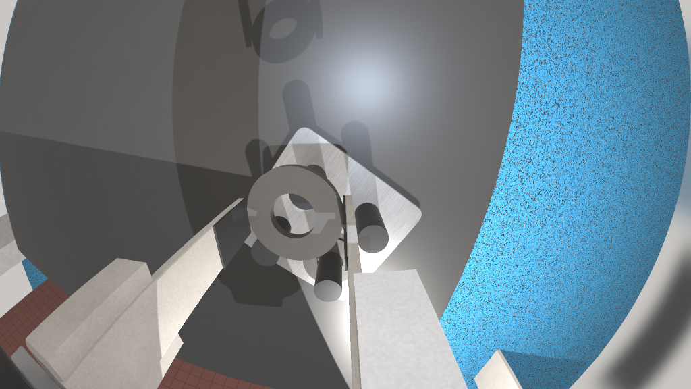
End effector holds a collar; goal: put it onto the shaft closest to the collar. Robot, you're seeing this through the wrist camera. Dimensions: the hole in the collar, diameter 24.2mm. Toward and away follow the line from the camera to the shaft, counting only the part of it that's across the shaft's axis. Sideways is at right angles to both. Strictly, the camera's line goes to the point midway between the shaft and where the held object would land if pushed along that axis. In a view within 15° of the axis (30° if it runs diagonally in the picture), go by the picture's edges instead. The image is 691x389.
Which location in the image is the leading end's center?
(295, 213)
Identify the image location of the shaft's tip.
(305, 194)
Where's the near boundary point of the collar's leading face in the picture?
(315, 170)
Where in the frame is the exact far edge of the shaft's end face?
(298, 208)
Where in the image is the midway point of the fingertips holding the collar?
(294, 214)
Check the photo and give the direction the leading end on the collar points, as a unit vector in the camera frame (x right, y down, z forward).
[0.11, -0.29, 0.95]
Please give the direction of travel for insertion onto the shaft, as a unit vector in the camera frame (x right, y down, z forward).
[-0.01, -0.29, 0.96]
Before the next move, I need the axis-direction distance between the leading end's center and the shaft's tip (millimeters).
37.6 mm
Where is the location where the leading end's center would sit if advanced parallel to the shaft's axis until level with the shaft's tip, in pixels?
(305, 192)
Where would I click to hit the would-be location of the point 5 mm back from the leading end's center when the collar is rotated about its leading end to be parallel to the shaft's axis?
(293, 216)
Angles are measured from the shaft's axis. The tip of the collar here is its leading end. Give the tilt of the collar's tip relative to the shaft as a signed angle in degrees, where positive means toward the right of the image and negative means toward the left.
+6°
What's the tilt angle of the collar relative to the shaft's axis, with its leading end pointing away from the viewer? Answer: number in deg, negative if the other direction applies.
-3
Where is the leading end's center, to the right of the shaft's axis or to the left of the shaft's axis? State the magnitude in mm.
left, 0.4 mm
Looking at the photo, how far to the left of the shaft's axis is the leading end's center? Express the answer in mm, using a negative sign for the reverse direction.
0.4
